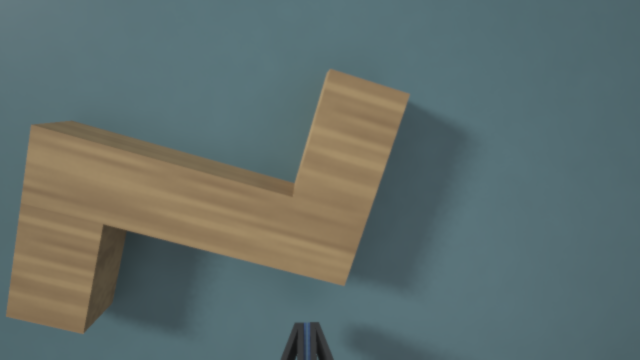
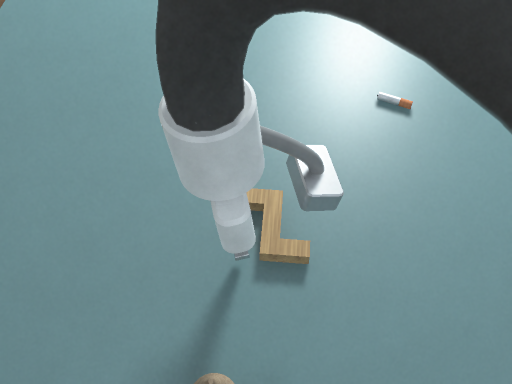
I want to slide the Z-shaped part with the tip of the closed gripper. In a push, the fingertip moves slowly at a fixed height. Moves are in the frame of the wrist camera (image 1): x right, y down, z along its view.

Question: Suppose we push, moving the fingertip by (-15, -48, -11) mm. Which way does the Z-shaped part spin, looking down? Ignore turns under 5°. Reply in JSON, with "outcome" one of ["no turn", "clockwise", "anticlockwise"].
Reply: {"outcome": "anticlockwise"}
